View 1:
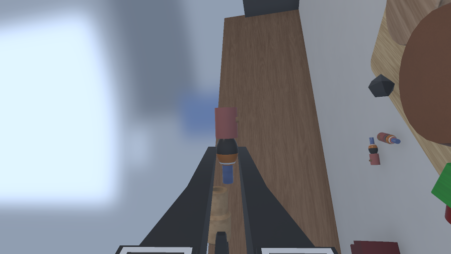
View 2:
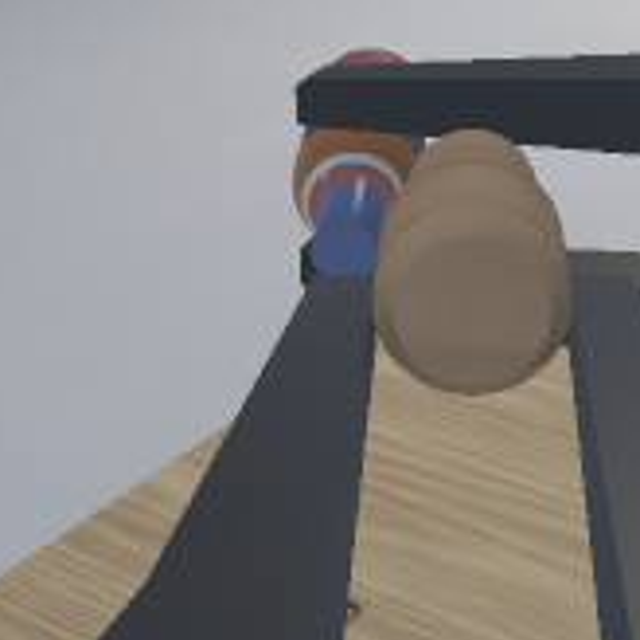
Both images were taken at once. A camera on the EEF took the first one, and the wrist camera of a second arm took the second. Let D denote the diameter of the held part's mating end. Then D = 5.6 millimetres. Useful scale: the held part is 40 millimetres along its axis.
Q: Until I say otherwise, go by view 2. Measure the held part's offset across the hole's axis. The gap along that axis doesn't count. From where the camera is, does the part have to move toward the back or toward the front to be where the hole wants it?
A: front
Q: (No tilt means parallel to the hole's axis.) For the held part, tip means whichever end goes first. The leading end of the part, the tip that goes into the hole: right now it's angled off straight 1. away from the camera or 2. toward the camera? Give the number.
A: 1
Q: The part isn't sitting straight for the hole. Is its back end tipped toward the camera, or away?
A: Toward
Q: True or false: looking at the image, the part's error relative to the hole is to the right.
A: False
